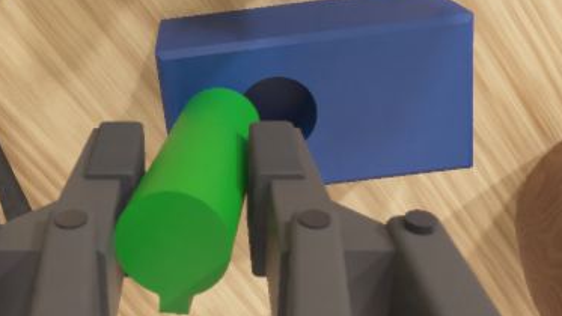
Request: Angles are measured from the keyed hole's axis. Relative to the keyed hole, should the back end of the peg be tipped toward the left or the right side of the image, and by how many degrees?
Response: Toward the right side, 9 degrees
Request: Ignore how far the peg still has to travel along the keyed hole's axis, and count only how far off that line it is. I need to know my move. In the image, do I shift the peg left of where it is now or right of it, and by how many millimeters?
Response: Right of it, 13 mm
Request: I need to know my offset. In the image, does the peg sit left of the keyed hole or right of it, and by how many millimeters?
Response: Left of it, 13 mm
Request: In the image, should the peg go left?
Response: No
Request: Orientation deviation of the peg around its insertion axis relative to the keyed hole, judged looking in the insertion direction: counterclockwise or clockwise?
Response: clockwise
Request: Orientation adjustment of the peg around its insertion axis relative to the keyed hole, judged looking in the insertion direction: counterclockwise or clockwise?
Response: counterclockwise
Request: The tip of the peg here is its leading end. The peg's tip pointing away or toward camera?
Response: away
